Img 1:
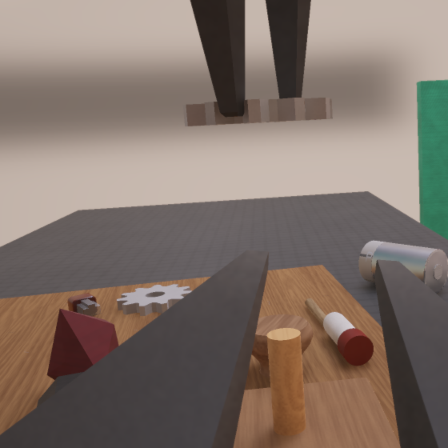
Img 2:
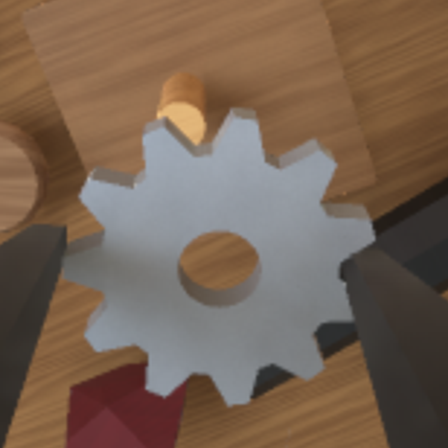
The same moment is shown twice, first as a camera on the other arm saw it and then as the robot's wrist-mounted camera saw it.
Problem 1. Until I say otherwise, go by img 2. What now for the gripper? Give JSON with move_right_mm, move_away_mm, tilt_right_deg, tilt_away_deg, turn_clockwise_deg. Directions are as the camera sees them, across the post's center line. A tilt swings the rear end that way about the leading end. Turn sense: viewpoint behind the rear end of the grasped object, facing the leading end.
{"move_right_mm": -9.6, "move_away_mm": -0.4, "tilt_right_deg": 0, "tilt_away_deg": 0, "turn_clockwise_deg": 0}
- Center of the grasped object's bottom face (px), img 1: [259, 122]
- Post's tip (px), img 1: [283, 333]
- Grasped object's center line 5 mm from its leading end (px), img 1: [258, 108]
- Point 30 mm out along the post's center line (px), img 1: [278, 262]
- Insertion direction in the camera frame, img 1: [0.05, 0.98, 0.17]
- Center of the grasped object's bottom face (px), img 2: [219, 253]
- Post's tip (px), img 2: [180, 127]
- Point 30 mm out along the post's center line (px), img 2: [176, 159]
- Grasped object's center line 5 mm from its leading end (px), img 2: [219, 264]
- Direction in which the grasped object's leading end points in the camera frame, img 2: [0.00, -0.32, 0.95]
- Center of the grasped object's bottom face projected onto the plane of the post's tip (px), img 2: [214, 130]
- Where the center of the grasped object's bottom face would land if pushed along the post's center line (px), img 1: [274, 342]
